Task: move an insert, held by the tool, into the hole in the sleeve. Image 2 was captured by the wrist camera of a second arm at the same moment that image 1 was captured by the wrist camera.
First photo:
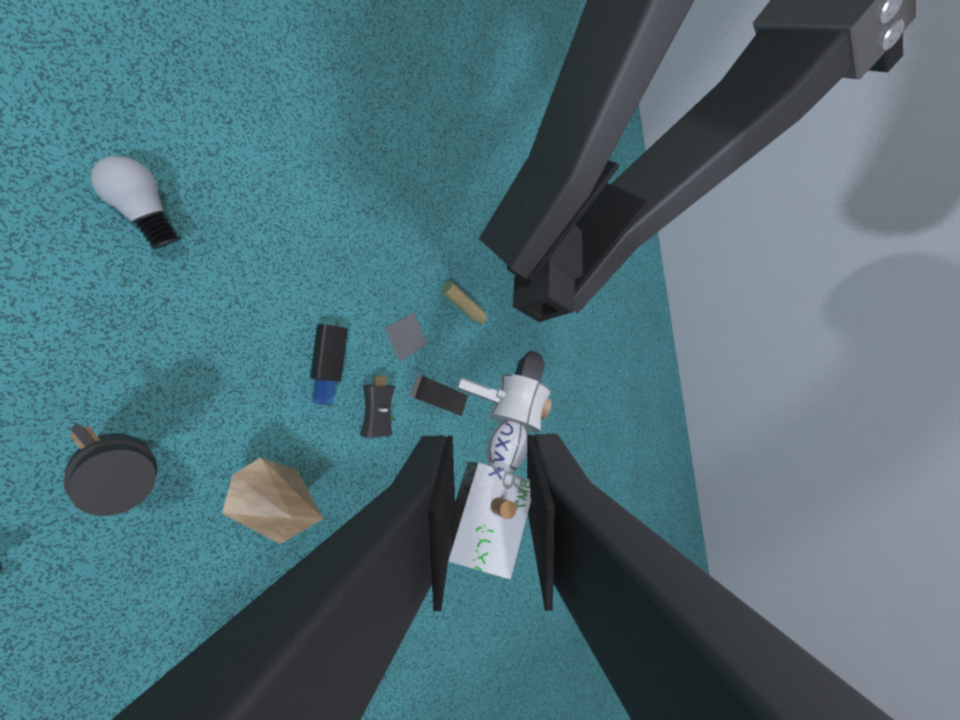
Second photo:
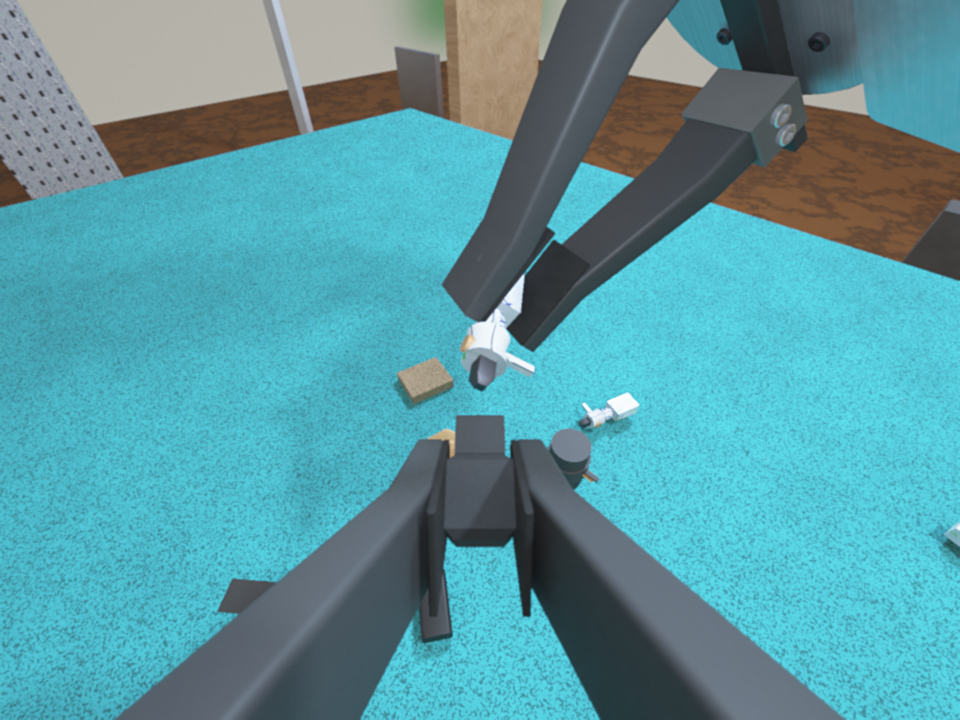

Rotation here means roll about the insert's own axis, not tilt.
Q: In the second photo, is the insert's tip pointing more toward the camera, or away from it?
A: toward
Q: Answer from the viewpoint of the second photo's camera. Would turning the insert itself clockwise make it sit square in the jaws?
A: yes
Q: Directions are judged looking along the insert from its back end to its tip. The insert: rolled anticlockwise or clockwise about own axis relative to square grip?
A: clockwise
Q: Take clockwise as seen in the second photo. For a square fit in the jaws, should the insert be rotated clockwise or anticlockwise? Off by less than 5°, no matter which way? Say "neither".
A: clockwise
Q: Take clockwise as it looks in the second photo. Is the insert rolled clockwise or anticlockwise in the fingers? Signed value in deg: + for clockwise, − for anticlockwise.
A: -18
